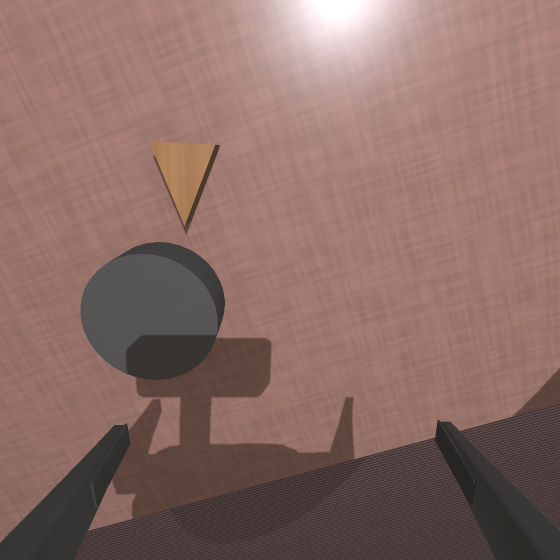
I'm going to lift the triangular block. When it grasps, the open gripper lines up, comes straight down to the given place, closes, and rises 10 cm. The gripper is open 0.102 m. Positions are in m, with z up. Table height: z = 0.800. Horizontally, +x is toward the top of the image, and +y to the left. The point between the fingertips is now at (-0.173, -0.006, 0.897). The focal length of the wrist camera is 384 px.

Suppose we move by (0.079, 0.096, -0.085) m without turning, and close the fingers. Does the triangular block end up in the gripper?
No.
